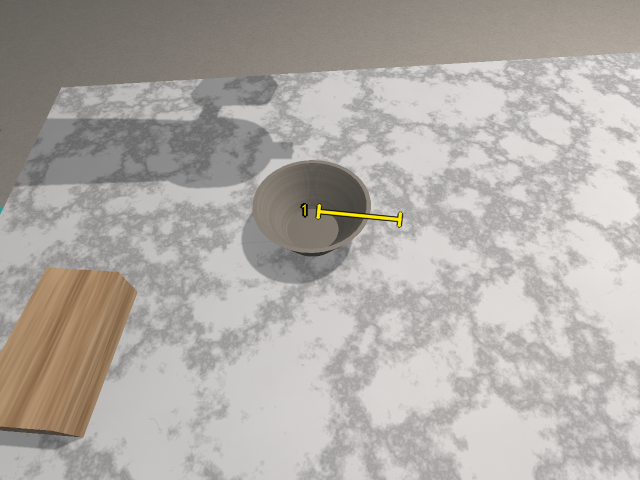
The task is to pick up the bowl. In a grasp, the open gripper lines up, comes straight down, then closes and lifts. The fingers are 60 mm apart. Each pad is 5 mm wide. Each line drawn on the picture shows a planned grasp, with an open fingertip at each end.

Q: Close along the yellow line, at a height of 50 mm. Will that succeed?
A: No
